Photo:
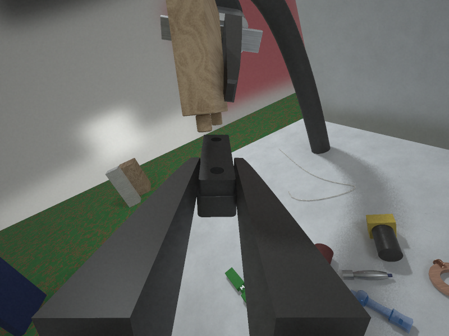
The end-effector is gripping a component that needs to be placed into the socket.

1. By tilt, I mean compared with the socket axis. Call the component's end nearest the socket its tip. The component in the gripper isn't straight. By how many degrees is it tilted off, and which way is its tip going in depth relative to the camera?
15.3°, tip toward the camera
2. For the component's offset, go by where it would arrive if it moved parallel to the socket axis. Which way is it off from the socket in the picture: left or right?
Left
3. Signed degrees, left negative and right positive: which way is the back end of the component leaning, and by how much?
-6.2°
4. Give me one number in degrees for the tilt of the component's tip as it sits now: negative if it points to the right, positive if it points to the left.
-6.2°
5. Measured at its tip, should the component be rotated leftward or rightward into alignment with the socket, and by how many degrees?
Leftward, 6.2°
